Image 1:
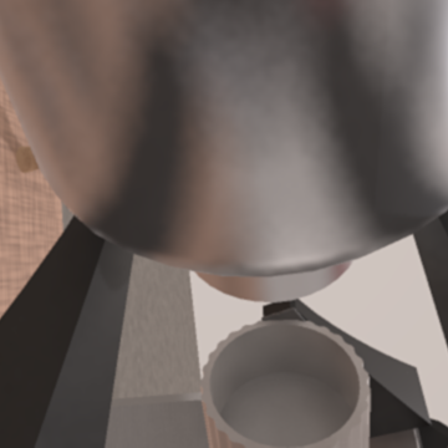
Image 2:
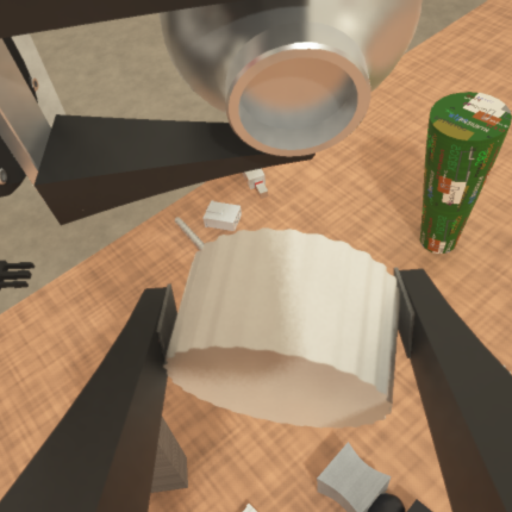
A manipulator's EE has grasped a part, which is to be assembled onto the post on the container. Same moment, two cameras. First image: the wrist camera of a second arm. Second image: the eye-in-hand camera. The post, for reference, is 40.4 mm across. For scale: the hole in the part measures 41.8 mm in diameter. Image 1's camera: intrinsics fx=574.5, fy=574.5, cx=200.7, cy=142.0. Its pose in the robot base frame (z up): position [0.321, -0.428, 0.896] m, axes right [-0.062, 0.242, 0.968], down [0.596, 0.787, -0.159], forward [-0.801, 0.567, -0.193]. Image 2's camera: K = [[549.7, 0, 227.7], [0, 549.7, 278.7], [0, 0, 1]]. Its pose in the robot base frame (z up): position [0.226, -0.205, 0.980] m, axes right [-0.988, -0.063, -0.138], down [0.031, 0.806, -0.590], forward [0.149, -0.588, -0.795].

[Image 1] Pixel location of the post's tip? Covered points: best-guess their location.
(269, 228)
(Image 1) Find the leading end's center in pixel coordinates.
(283, 378)
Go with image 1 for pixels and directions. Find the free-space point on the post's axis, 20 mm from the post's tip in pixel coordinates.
(274, 282)
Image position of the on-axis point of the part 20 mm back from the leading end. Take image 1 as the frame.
(286, 426)
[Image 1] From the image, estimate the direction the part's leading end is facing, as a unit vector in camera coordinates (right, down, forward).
[-0.11, -0.89, -0.45]
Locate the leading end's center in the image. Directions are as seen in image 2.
(292, 287)
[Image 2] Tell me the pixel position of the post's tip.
(297, 108)
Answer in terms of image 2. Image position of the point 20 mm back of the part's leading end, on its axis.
(278, 370)
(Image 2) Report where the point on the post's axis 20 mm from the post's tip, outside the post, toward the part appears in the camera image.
(303, 161)
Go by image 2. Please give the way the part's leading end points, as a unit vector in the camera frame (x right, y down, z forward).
[0.21, -0.86, 0.46]
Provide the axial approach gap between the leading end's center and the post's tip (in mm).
57.4 mm
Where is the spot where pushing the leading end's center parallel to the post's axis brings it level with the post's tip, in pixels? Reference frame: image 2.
(278, 110)
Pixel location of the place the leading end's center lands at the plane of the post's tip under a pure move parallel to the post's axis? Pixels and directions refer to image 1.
(270, 246)
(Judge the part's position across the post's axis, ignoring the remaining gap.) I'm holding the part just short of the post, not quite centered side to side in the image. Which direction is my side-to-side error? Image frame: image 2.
Leftward.
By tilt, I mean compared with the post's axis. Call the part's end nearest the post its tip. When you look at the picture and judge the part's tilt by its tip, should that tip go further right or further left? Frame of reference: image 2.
The tip should go further left.
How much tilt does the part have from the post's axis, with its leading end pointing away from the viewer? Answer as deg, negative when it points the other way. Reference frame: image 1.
+13
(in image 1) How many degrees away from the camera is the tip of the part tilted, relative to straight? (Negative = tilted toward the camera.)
13°
